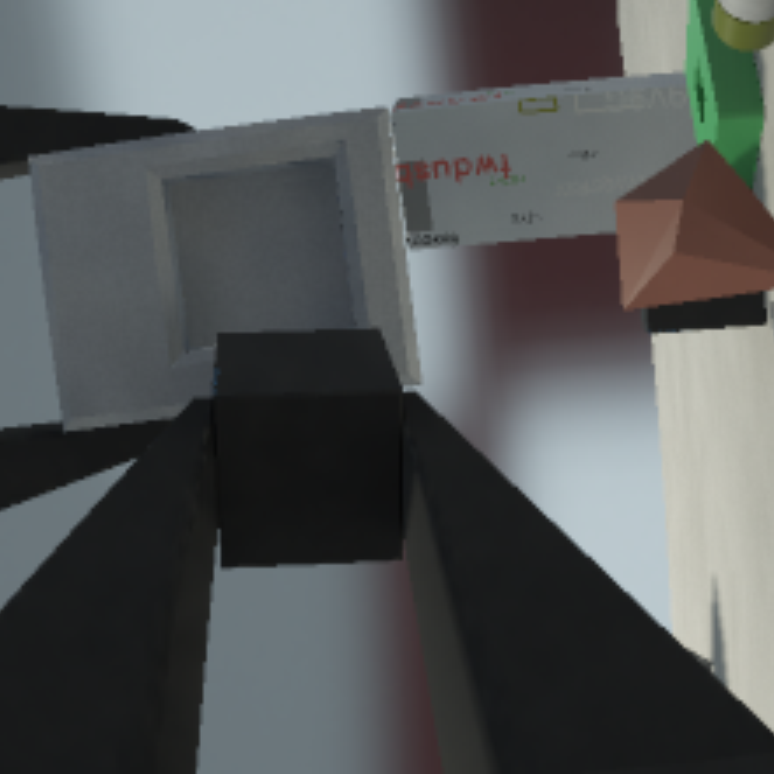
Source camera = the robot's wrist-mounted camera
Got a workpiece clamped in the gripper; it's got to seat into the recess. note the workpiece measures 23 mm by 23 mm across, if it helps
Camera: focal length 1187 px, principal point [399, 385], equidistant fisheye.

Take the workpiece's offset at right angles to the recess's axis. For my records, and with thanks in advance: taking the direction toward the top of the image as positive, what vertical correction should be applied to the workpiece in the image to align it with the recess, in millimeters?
+22 mm

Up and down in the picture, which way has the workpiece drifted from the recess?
Down

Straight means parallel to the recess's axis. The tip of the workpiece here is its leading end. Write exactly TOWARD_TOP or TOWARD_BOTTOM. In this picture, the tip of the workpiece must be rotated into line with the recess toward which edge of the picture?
TOWARD_BOTTOM

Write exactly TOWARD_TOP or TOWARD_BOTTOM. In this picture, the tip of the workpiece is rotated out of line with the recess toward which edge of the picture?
TOWARD_TOP

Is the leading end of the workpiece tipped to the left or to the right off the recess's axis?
left

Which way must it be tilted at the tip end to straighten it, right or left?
right

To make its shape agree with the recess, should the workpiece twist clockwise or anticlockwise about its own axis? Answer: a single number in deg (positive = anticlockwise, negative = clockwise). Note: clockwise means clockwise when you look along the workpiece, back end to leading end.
+6.1

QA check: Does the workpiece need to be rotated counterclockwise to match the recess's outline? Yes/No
Yes
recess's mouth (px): [257, 253]
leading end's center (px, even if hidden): [300, 406]
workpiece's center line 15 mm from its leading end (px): [305, 443]
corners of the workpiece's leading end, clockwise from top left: [221, 335], [376, 330], [376, 473], [228, 479]
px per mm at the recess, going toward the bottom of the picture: 6.8
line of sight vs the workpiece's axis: 19.1°
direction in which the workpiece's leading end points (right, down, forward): [-0.12, -0.31, 0.94]

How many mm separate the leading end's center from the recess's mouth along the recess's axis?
Can't tell exactly when looking along the axis: about 0 to 13 mm. A side view would settle it.
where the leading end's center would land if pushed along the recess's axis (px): [301, 403]
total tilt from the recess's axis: 13.9°
